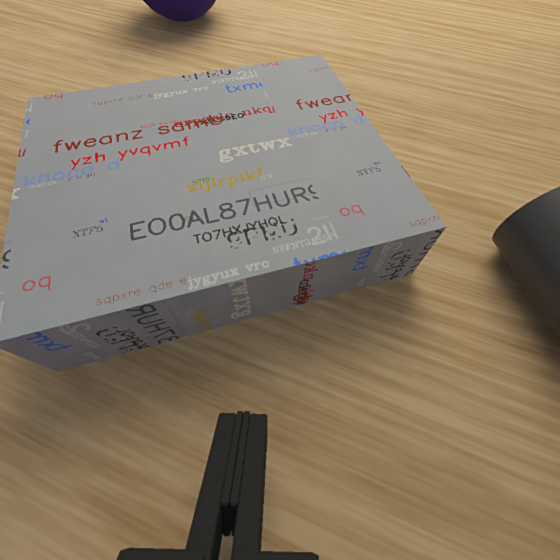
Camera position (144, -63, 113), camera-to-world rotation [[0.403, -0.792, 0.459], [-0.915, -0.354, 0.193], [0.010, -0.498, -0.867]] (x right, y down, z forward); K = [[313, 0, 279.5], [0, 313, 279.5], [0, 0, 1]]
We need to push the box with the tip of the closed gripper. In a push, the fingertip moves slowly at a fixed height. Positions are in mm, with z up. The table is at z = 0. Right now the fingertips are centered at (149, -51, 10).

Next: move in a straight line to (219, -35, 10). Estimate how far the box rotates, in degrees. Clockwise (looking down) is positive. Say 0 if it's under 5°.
-14
